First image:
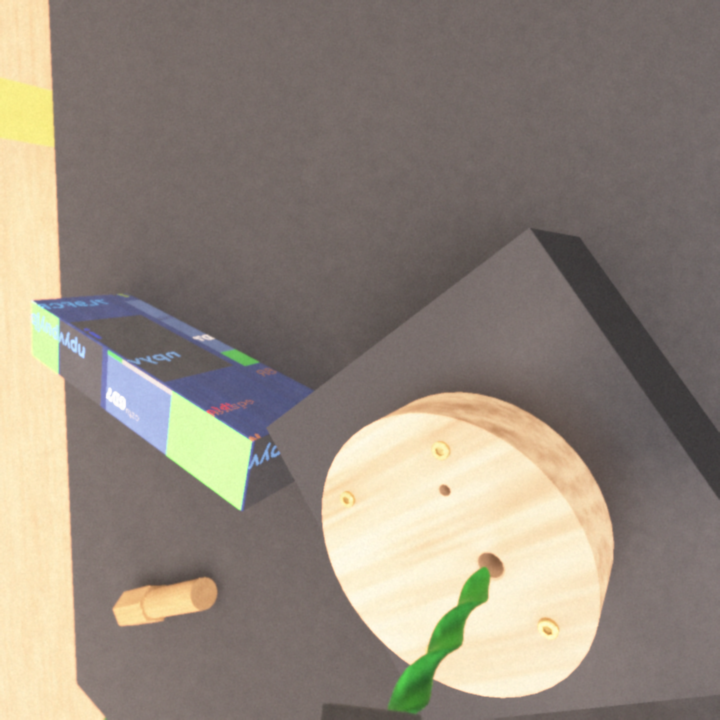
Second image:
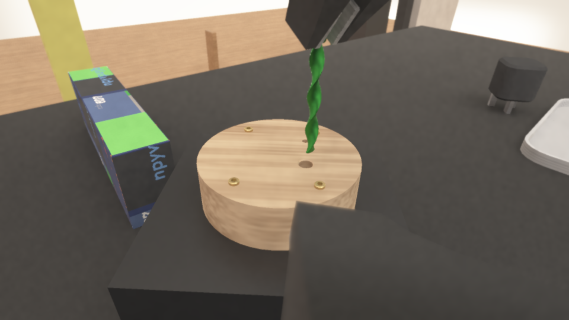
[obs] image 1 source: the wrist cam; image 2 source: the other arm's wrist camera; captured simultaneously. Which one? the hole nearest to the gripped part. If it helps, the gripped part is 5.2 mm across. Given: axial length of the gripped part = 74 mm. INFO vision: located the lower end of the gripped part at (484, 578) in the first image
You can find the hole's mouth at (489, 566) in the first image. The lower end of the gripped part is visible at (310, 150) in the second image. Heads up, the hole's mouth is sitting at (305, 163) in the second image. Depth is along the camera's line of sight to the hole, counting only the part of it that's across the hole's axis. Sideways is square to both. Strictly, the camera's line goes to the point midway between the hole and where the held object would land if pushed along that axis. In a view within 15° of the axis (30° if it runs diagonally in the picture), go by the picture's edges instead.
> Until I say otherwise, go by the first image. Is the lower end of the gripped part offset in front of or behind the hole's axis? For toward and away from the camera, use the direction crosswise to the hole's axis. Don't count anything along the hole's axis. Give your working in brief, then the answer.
The first image: leading end at (484, 578), hole at (489, 566)
The second image: leading end at (310, 150), hole at (305, 163)
Let g be the gap along the axis, d the offset away from the first image's camera, and s the offset to the right in the first image
s ≈ 0.4 mm
In the first image it looks 2.5 mm out along the axis: 0.61 g + 0.79 d = 2.5
In the second image it looks 5.1 mm out along the axis: 0.84 g - 0.29 d - 0.46 s = 5.1
Solving: g = 5.8 mm, d = -1.3 mm
So: in front
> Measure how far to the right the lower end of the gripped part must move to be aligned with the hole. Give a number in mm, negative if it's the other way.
-0.4
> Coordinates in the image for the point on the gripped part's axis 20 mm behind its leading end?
(444, 642)
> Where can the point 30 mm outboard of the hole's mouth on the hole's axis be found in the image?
(428, 662)
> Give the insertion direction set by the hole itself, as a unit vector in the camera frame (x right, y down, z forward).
[0.55, -0.17, 0.81]
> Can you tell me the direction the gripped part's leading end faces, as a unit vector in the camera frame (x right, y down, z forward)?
[0.55, -0.17, 0.81]
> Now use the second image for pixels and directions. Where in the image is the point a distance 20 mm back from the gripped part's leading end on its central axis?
(313, 102)
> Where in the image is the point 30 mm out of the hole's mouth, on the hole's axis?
(310, 91)
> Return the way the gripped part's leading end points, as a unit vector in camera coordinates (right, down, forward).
[-0.02, 0.84, 0.54]
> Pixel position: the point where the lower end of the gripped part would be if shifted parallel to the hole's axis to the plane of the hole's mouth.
(309, 163)
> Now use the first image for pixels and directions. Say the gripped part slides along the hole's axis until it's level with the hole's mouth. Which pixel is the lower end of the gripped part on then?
(494, 563)
